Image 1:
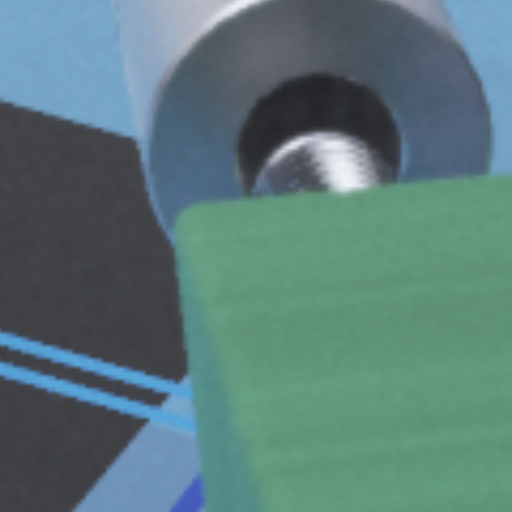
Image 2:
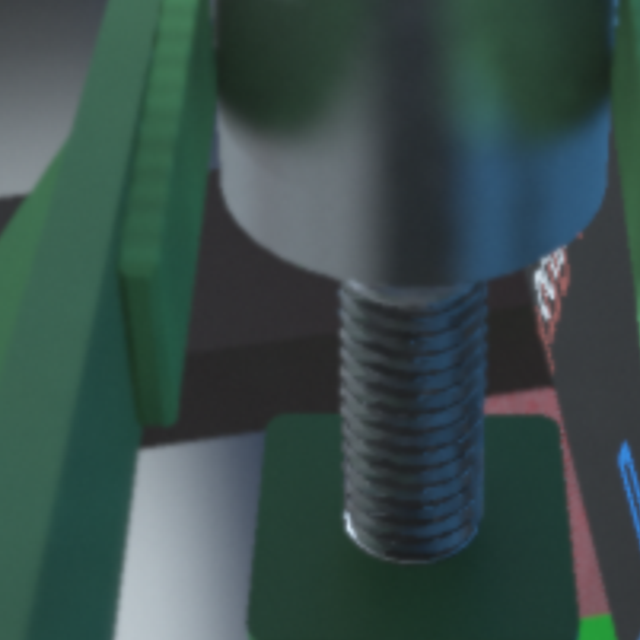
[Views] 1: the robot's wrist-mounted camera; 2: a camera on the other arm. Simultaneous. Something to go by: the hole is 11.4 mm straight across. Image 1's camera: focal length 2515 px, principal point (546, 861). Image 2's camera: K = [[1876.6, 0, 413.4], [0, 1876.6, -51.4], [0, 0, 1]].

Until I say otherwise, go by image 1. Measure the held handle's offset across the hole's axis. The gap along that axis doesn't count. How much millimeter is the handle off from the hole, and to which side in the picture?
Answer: 0.7 mm to the left
